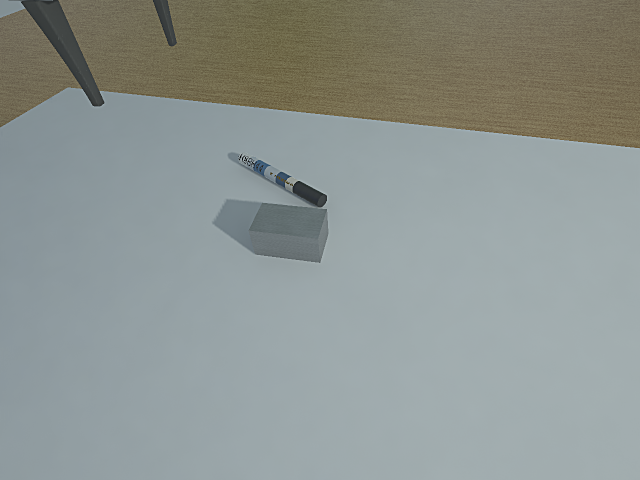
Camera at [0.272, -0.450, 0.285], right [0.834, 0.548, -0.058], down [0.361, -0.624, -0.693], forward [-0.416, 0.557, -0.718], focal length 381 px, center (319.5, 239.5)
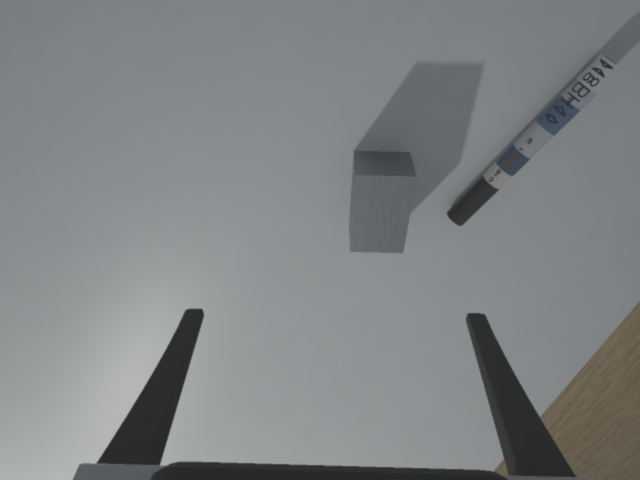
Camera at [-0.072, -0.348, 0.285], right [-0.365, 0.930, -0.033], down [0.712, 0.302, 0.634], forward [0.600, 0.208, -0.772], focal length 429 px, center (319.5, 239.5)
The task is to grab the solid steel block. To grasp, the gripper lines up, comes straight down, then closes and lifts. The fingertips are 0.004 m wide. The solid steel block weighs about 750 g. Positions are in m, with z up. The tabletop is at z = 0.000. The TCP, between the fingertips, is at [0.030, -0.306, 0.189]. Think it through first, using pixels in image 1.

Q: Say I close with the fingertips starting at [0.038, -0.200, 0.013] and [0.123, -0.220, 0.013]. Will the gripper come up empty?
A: Open fingertips: [282, 194] and [337, 231]
Their height above the table: 0.013 m
Way in: clear.
The fingers overlap it by 0.021 m from their tips.
They only catch its edge, so the first finger pushes it aside.
Answer: Yes.
